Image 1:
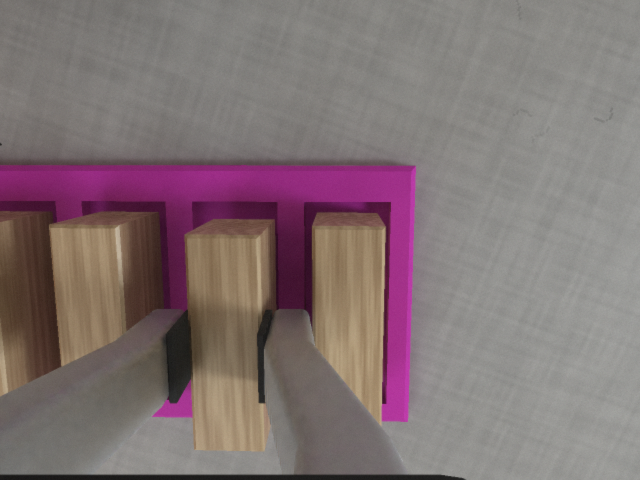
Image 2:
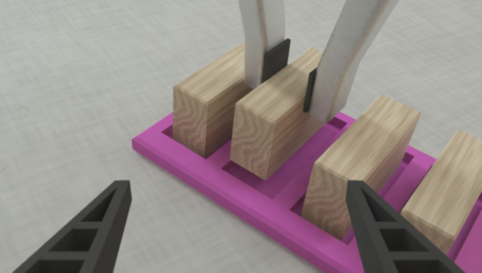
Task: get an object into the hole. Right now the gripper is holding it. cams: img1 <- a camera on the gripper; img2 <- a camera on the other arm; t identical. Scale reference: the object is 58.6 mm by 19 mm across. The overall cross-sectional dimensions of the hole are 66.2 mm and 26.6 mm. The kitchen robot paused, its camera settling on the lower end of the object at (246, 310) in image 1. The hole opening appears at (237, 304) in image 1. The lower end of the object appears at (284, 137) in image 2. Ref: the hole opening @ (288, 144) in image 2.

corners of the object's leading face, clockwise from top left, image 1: (216, 221), (272, 221), (275, 394), (222, 393)
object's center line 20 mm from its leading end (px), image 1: (234, 331)
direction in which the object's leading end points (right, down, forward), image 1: [0.04, -0.17, 0.99]
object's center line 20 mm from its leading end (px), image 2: (291, 103)
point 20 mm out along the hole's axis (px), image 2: (295, 110)
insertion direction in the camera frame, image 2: [-0.09, 0.75, 0.65]
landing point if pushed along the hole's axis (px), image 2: (284, 139)
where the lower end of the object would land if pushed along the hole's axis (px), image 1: (247, 309)

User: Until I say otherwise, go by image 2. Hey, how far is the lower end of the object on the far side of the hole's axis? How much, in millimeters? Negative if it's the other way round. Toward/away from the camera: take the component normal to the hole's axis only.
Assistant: 2.7

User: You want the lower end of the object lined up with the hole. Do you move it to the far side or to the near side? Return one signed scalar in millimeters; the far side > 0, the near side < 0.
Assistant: -2.7

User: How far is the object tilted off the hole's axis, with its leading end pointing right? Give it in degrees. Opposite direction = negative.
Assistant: 0.1

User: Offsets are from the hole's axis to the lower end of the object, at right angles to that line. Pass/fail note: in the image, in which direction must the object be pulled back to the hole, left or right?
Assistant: Right

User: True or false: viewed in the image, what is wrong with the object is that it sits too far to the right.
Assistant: False

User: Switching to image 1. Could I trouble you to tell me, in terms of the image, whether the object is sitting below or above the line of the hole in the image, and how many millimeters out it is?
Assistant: Below, 1.4 mm

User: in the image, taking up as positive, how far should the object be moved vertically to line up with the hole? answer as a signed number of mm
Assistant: +1.4 mm
